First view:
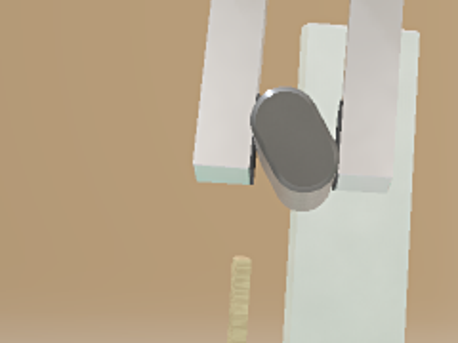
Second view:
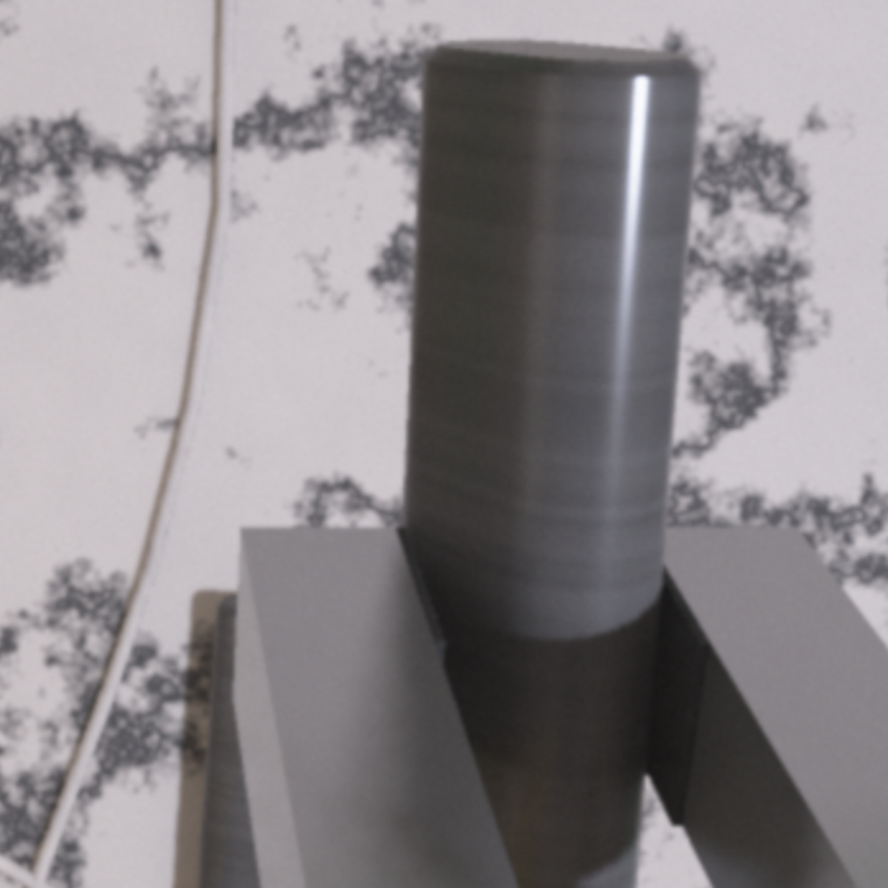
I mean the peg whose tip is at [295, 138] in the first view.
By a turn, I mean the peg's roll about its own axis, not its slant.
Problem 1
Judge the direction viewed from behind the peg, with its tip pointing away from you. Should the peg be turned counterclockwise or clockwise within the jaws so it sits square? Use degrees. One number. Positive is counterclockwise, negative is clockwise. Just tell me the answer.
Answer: 32
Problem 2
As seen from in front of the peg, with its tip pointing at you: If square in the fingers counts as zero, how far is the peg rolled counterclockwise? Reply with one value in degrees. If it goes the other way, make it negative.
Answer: 32
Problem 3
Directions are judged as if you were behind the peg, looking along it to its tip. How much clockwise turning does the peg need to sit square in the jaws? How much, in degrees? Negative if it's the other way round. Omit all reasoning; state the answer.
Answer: -32
